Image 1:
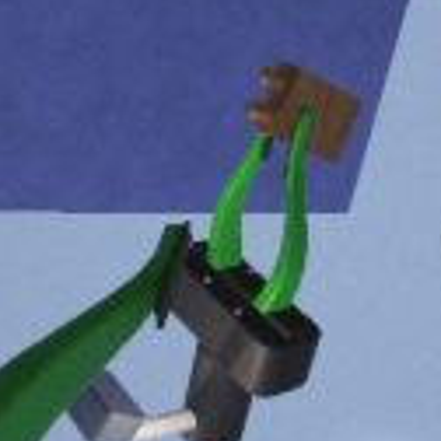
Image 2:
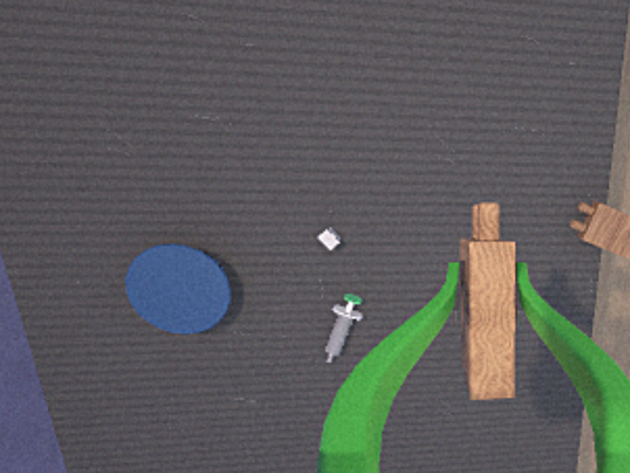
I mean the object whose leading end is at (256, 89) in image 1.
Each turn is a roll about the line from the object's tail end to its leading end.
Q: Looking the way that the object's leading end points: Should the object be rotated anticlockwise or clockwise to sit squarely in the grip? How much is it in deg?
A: anticlockwise, 8.4°
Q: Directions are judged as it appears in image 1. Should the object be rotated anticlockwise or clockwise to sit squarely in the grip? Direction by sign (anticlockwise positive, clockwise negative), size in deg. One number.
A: -8.4
